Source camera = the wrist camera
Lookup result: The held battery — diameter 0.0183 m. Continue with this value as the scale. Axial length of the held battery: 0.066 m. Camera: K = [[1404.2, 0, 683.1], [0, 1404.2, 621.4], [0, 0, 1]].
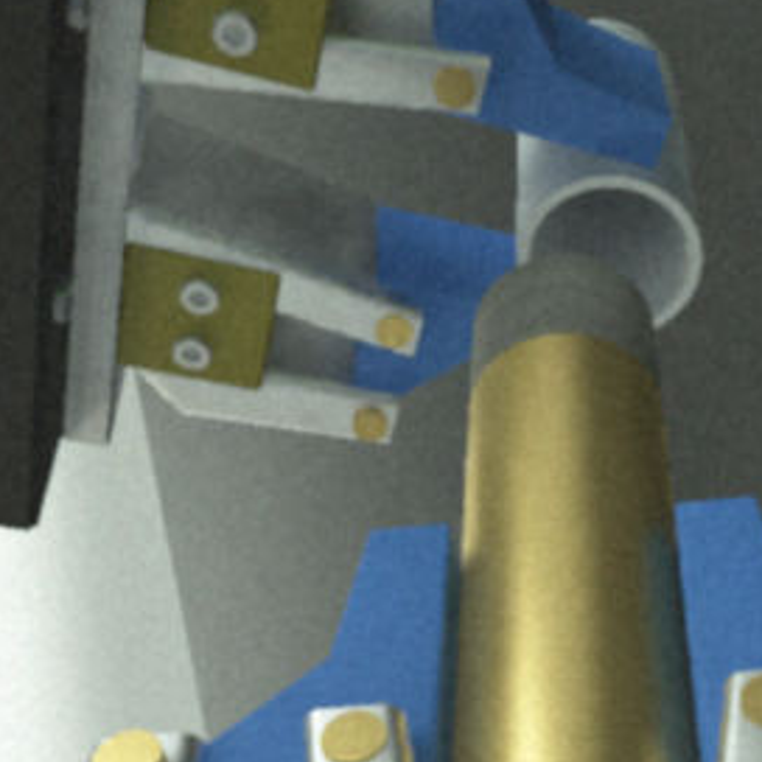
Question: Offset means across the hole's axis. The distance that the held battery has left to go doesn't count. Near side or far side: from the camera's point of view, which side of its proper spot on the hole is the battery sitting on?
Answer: Near side
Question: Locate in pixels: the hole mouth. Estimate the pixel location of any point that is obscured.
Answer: [609, 261]
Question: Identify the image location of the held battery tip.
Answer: [564, 332]
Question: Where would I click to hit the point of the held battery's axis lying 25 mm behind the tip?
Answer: [569, 492]
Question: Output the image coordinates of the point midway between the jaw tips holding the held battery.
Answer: [574, 588]
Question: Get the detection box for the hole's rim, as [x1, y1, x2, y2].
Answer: [528, 187, 690, 330]
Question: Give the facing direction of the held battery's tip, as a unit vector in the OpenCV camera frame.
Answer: [-0.08, -0.71, 0.70]
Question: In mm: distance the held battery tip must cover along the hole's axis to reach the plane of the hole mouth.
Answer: 26 mm
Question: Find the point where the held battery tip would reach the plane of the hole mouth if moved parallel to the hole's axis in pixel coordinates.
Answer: [560, 203]
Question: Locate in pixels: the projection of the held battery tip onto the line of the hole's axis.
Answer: [619, 392]
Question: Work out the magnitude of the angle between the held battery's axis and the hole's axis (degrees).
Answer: 0
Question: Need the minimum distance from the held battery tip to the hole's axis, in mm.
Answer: 9
